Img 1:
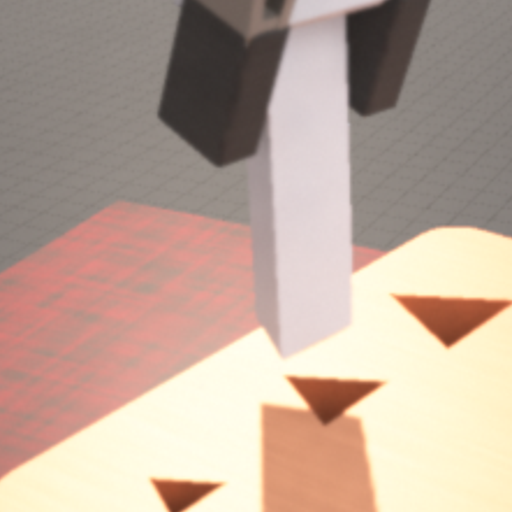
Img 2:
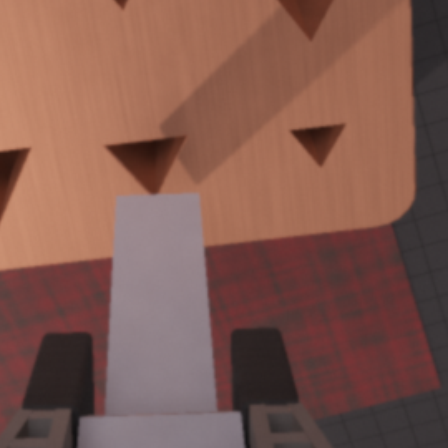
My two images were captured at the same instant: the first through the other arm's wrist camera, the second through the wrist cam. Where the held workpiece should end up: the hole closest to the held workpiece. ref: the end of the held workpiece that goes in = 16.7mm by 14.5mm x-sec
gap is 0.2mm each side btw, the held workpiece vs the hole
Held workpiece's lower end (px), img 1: (297, 339)
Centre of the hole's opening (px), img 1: (332, 393)
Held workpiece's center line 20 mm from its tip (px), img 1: (292, 224)
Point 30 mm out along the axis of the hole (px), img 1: (332, 223)
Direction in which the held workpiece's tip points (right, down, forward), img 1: [0.02, 0.93, 0.37]
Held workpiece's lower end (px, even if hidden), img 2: (158, 210)
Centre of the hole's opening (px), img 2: (149, 161)
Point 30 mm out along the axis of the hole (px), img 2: (147, 260)
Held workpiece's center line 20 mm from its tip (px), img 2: (159, 283)
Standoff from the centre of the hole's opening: 8 mm
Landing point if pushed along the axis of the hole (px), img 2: (158, 184)
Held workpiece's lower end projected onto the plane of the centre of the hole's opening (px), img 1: (297, 384)

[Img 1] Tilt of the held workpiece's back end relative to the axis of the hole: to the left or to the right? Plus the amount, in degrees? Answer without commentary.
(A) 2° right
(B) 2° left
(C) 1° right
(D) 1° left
B

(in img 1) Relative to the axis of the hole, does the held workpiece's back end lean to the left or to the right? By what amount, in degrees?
2° left

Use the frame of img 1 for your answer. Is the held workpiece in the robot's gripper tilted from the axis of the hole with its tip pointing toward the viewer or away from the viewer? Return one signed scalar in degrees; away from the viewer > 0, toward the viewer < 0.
-1

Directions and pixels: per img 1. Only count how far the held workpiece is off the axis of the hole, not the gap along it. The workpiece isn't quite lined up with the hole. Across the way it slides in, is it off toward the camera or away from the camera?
away

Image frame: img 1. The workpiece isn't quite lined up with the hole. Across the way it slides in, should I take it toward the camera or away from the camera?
toward

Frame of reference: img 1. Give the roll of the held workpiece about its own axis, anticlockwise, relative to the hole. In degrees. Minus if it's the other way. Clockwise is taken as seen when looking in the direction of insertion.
-6

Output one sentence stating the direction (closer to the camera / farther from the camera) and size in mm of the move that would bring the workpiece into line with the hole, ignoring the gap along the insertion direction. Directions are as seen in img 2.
Move it 6 mm closer to the camera.
